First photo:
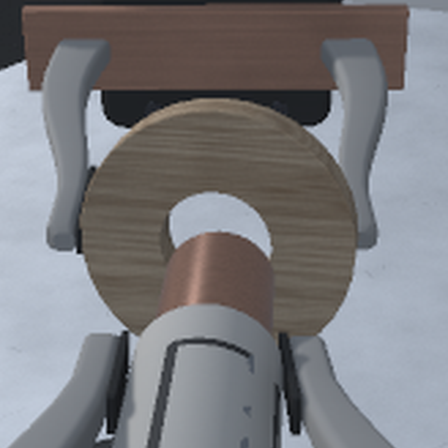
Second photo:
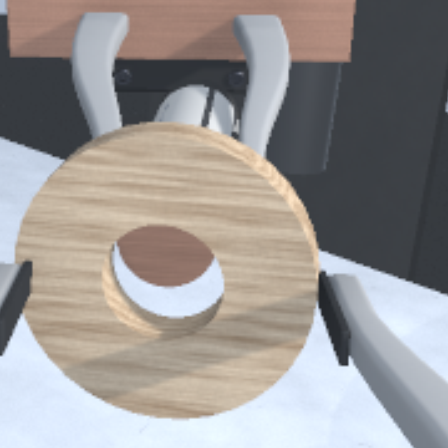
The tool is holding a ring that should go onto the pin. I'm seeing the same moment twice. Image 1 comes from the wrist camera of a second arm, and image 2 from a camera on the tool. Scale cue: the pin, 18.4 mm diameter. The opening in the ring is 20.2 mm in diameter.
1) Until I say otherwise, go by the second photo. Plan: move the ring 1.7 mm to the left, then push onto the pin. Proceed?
Not yet. Tilt the ring's back end 5° to the right and 5° toward the viewer, pivoting on its leading end. Then make that move, and slide it straight on.
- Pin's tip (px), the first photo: x=220, y=279
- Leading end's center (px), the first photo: x=215, y=245
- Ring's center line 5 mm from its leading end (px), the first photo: x=220, y=234
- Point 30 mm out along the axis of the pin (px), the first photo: x=230, y=202
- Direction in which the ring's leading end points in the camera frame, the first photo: [-0.18, 0.36, -0.92]
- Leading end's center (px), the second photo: x=171, y=263
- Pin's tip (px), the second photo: x=167, y=239
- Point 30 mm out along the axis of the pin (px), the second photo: x=150, y=304
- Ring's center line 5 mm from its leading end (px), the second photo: x=165, y=275
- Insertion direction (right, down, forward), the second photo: [0.05, -0.22, 0.97]
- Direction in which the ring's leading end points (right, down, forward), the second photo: [0.16, -0.28, 0.95]
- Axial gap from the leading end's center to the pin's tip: 12.1 mm
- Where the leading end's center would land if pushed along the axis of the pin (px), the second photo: x=176, y=239
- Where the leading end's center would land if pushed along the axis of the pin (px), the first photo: x=209, y=279
